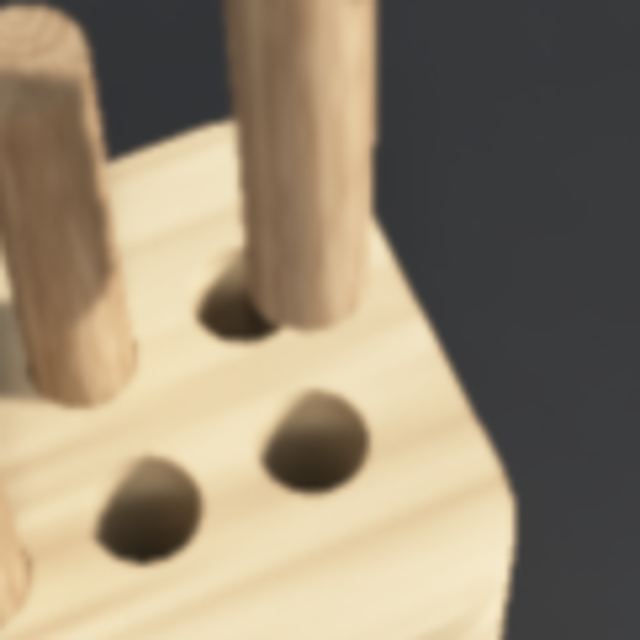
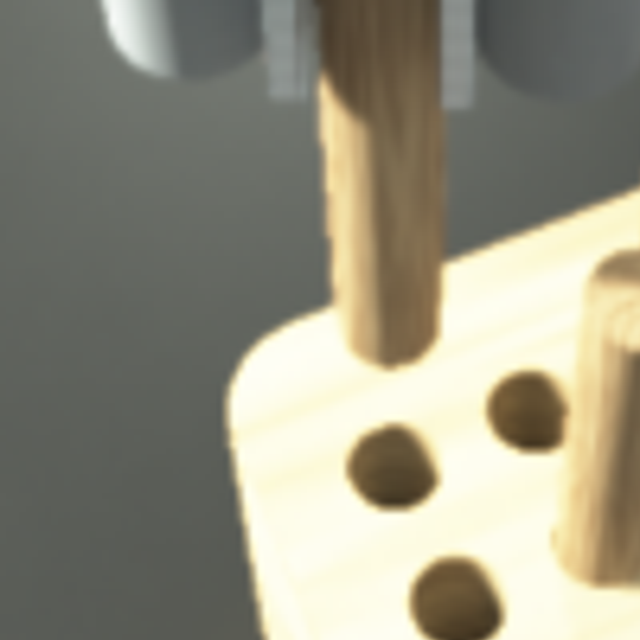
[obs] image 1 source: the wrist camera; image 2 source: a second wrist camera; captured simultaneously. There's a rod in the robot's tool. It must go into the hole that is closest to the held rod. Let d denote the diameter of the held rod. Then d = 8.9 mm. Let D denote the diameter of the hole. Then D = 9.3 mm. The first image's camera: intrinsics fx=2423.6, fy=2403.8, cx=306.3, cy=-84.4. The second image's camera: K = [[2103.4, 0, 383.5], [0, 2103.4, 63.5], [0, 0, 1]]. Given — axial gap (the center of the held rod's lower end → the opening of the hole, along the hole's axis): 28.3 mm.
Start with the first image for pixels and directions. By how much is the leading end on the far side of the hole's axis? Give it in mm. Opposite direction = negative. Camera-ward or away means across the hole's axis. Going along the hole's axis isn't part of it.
+0.1
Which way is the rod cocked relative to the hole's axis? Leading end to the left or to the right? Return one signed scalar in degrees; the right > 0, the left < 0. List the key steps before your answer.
Leading end at (308, 276)
30 mm back along its center line: (300, 49)
If it were straight, that would be at (301, 47)
The difference has a component of 0.5 px to the left
At about 16.3 px/mm, that's 0.5 / 16.3 = 0.0 mm
Its top leans asin(0.0 / 30) = 0° that way
Answer: 0
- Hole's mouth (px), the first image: (312, 441)
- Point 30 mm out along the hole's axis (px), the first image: (307, 266)
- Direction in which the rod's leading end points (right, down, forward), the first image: [0.02, 0.59, 0.81]
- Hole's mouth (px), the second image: (394, 467)
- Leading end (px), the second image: (390, 322)
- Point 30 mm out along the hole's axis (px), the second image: (390, 312)
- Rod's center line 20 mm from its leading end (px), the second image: (386, 194)
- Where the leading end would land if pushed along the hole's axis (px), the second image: (394, 468)
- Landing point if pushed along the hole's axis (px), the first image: (313, 440)
